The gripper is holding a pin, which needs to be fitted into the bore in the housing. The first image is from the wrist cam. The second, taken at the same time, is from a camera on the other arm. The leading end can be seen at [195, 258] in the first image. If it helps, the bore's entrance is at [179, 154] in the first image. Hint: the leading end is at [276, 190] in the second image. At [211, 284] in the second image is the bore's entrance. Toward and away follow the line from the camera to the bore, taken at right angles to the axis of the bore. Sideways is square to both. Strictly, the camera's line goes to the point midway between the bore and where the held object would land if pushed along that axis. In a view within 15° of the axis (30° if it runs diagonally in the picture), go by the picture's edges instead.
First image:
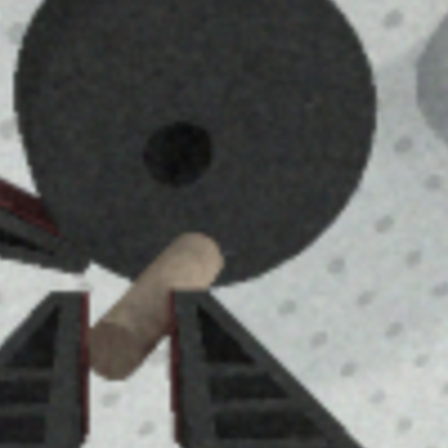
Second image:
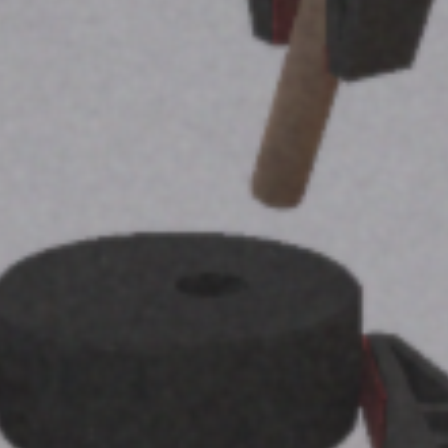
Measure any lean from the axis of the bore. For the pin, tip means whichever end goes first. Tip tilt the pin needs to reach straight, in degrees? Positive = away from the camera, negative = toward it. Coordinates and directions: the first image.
-17°
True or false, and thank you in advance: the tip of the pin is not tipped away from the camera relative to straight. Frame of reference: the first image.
False
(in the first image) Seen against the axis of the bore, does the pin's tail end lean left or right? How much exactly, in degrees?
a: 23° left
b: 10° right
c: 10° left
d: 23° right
a
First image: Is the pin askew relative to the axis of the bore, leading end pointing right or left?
right
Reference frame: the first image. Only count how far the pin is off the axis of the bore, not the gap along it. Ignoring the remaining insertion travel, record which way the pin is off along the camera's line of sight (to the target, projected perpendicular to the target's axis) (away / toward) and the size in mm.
Away, 9 mm
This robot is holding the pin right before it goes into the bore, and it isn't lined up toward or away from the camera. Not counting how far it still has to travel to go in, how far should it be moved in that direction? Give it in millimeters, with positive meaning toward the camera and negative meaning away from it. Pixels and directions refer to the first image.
+9 mm
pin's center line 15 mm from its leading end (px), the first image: [156, 302]
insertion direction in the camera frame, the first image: [-0.18, -0.43, 0.88]
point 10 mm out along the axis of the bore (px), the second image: [211, 201]
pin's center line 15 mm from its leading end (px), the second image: [306, 90]
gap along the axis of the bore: 10 mm
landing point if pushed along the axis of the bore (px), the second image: [275, 270]
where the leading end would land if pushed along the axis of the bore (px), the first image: [179, 224]
